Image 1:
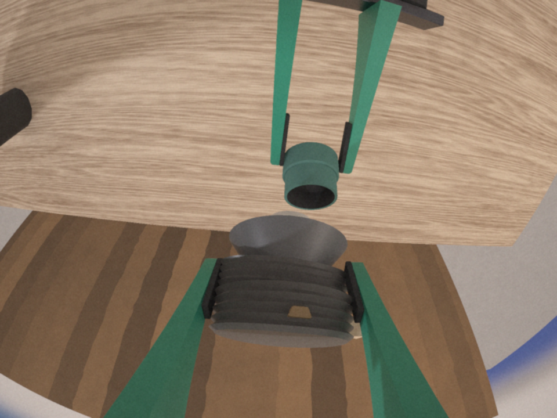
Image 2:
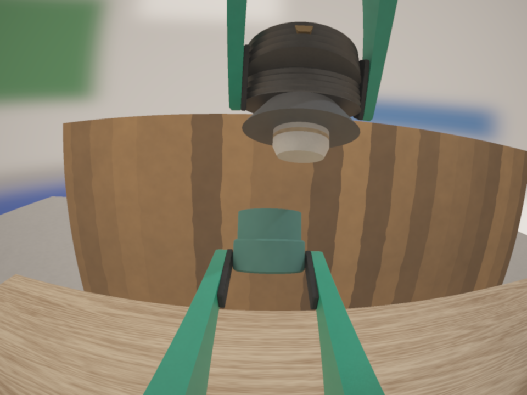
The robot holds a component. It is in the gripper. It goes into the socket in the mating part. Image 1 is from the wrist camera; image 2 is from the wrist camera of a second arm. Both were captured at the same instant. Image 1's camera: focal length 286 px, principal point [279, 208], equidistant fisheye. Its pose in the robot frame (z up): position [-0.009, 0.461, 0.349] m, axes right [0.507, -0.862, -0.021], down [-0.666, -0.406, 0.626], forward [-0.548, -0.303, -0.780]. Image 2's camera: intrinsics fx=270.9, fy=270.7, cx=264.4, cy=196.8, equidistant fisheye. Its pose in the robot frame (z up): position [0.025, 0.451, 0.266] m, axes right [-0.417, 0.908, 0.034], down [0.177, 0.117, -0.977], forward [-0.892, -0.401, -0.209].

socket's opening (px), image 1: [310, 197]
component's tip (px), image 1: [289, 222]
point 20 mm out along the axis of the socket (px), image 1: [310, 235]
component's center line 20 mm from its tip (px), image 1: [286, 267]
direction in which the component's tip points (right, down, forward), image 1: [0.08, -0.84, 0.54]
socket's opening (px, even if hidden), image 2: [269, 213]
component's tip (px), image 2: [300, 157]
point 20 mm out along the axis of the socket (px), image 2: [270, 167]
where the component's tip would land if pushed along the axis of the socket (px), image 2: [300, 209]
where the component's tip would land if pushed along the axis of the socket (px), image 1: [291, 181]

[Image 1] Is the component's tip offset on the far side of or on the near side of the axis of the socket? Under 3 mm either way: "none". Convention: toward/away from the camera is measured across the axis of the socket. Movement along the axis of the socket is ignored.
near side

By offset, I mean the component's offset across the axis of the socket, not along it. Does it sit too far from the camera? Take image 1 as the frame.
No.

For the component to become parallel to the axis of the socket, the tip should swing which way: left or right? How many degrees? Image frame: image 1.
1° left

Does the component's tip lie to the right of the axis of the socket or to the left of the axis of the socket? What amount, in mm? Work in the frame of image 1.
9.3 mm left

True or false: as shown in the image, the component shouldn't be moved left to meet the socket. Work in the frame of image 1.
True

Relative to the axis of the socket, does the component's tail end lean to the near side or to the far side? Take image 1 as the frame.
near side
